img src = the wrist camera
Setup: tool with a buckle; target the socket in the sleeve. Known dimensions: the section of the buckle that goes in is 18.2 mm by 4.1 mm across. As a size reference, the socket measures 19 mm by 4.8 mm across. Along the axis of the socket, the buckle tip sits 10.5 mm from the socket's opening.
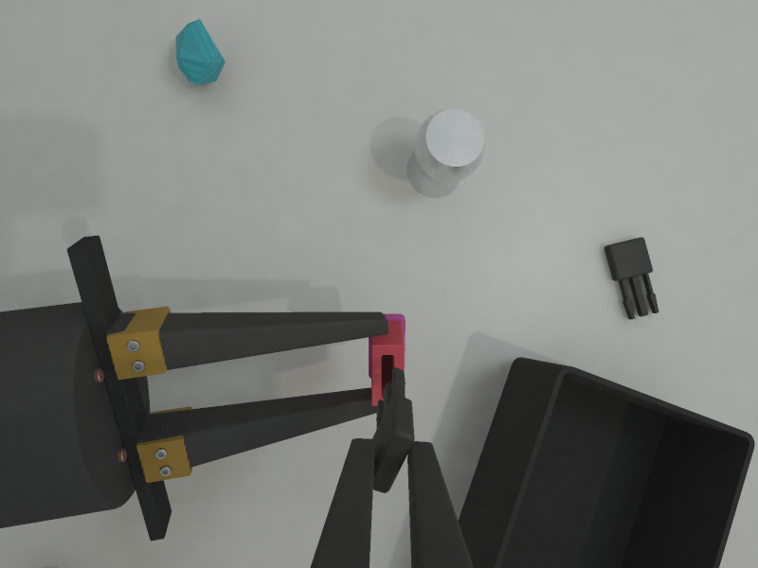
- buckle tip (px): (390, 387)
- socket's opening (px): (387, 376)
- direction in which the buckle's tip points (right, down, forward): [0.02, -0.33, 0.94]
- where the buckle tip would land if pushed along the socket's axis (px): (390, 373)

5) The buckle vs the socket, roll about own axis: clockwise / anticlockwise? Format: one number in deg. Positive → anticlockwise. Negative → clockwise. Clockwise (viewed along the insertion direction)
-21

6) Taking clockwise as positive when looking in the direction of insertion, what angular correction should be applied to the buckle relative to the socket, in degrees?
-21°

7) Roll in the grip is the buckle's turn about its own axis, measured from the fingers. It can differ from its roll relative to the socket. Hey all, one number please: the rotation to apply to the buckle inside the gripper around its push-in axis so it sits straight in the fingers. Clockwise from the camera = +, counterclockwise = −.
-19°

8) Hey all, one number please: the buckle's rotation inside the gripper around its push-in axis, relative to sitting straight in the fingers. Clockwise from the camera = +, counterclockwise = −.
19°

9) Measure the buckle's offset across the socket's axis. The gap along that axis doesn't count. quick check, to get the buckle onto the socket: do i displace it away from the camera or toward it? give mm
away from the camera, 2 mm

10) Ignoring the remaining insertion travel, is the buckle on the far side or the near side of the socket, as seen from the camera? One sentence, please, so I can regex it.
It is on the near side.

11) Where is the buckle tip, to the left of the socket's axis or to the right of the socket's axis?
right
